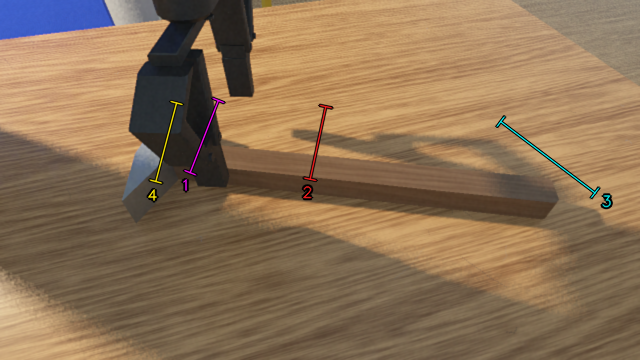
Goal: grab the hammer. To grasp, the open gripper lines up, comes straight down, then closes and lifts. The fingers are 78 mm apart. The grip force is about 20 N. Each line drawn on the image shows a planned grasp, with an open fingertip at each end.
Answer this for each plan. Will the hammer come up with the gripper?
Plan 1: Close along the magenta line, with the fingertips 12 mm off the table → Yes.
